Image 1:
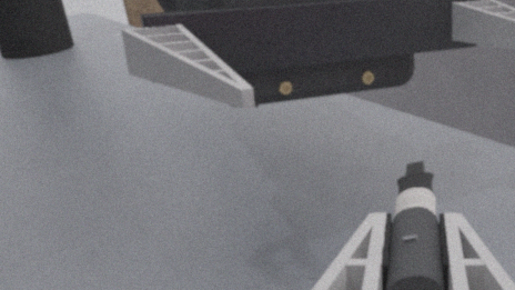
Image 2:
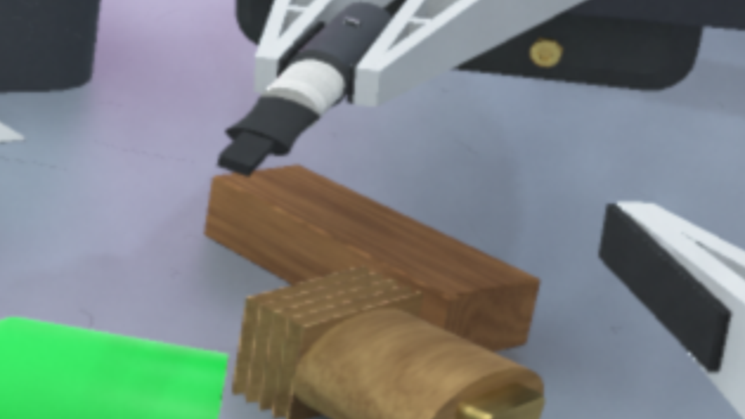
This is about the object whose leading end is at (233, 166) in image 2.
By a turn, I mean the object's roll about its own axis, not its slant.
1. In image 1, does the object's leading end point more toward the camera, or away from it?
away
